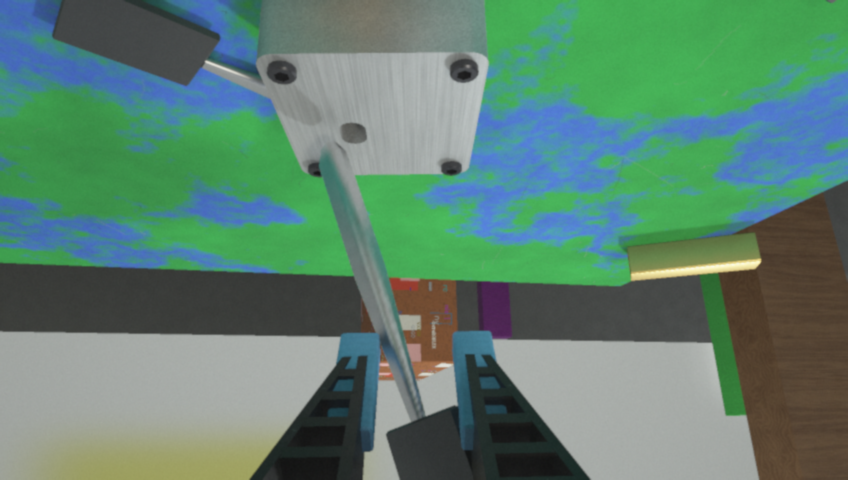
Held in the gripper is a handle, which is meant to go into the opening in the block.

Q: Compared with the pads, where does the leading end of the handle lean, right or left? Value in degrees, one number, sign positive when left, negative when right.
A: 18
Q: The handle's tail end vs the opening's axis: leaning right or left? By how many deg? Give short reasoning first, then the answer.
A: Leading end at [328, 147]
50 mm back along its center line: [385, 319]
If it were straight, that would be at [321, 330]
The difference has a component of 64.0 px right
At about 4.13 px/mm, that's 64.0 / 4.13 = 15.5 mm
Its tail end leans asin(15.5 / 50) = 18° that way, so its leading end points left
Answer: Right, 18 deg
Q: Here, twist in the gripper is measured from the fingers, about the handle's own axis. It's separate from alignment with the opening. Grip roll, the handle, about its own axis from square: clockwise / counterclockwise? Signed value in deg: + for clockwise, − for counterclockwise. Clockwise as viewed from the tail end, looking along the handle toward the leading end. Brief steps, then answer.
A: Across its leading end, its midline runs from [322, 147] to [334, 147]
Square in the fingers, that would run from [322, 149] to [335, 145]
So it's rolled about 31° clockwise
Answer: 31
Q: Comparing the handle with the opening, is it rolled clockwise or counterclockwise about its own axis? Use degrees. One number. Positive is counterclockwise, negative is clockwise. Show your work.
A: Across its leading end, its midline runs from [322, 147] to [334, 147]
Matched to the opening, that would run from [322, 149] to [335, 145]
So it's rolled about 31° clockwise
Answer: -31
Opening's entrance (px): [353, 133]
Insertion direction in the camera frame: [-0.02, -0.95, 0.32]
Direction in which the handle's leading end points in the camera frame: [-0.33, -0.90, 0.30]
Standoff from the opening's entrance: 4.9 mm
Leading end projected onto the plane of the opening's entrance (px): [329, 131]
